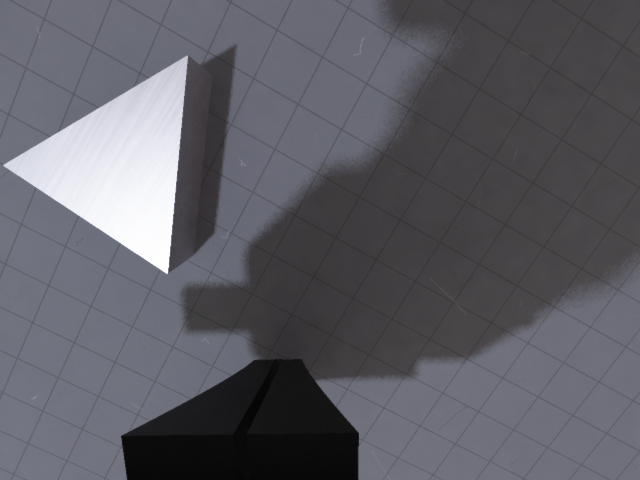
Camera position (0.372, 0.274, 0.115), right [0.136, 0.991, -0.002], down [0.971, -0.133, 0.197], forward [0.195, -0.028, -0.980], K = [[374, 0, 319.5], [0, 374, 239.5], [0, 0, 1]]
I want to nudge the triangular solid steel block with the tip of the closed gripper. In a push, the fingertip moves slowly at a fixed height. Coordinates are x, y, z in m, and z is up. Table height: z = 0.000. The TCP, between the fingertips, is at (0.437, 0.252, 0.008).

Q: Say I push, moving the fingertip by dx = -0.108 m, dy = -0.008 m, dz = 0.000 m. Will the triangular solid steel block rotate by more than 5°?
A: Yes.

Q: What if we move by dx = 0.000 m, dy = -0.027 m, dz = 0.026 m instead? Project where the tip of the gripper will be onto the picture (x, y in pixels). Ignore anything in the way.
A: (162, 455)
